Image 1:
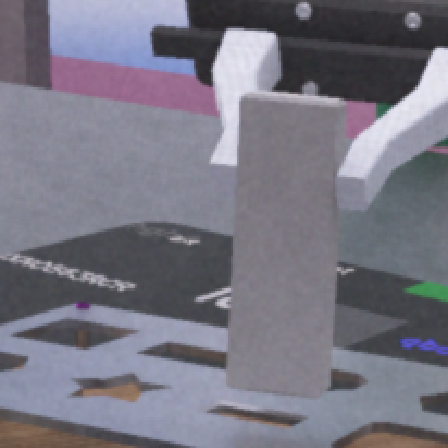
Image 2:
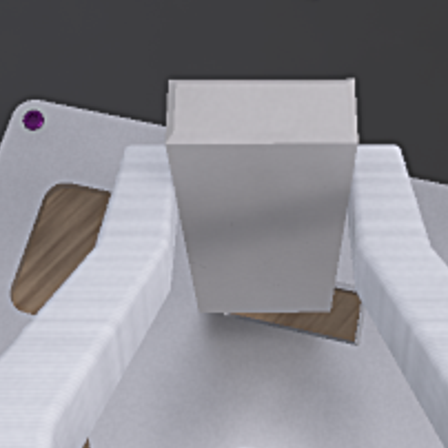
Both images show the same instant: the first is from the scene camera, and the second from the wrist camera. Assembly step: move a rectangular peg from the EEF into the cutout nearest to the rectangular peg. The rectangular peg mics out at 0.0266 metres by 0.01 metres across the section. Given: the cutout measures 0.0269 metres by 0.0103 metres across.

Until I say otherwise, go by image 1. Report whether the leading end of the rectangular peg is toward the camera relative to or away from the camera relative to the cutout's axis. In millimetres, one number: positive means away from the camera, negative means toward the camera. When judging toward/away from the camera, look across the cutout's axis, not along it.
-2.3

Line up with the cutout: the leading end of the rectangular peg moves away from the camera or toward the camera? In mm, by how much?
Away, 2.3 mm

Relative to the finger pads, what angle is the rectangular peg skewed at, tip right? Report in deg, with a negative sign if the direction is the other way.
-1

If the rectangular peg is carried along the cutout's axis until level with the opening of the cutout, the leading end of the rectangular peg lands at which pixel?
[276, 416]

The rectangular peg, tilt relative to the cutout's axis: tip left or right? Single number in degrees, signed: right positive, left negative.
0

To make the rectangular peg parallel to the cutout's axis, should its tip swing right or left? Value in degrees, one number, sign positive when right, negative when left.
0

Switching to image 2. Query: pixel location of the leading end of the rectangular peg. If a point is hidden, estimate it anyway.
[264, 289]

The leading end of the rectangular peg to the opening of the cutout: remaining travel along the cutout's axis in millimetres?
7.7 mm

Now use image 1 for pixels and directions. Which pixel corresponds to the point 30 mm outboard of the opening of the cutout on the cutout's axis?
[257, 309]

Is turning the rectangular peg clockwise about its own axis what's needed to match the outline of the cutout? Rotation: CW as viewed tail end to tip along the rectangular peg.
Yes

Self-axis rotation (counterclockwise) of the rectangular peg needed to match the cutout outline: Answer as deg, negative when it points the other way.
-13

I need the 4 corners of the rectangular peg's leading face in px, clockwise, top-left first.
[231, 388], [240, 381], [324, 391], [316, 399]

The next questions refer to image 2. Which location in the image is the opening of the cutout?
[296, 301]

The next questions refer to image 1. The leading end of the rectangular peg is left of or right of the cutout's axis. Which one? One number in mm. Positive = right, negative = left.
6.5

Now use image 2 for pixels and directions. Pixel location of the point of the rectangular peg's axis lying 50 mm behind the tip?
[262, 195]

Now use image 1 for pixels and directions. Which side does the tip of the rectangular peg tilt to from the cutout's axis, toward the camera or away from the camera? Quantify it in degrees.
0°

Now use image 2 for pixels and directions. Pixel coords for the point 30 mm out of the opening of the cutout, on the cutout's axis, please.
[301, 254]

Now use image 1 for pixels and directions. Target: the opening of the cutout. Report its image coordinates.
[253, 413]

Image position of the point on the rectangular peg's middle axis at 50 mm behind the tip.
[287, 213]

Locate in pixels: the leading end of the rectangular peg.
[278, 390]

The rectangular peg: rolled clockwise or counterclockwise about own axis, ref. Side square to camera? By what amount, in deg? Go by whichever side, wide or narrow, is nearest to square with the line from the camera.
Clockwise, 17°

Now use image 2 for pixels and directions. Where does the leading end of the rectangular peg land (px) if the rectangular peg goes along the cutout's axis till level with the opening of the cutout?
[264, 300]
